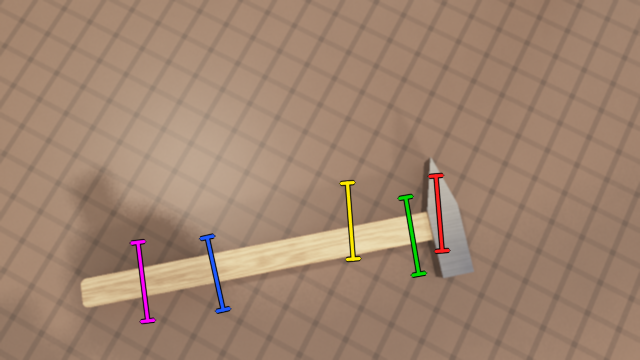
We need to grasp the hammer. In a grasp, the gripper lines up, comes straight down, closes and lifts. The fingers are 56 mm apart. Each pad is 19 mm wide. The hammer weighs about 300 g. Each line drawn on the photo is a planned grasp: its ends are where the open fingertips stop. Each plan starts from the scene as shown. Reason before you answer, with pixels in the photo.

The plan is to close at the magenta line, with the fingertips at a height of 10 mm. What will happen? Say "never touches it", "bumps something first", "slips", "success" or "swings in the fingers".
Open fingertips: (137, 242) and (147, 320)
Way in: clear.
The fingers overlap it by 6 mm from their tips.
Width at the pads: 19 mm
Once gripped, the pads press on it head-on.
Weight: about 300 g
Center of mass: (413, 232), 198 mm horizontally from the middle of where it's gripped
That's more twist than the pads can resist.
Answer: swings in the fingers

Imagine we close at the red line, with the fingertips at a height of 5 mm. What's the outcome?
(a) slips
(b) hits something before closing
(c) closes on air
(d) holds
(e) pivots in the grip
Open fingertips: (435, 175) and (442, 250)
Way in: a finger hits the hammer at (438, 171).
Answer: b
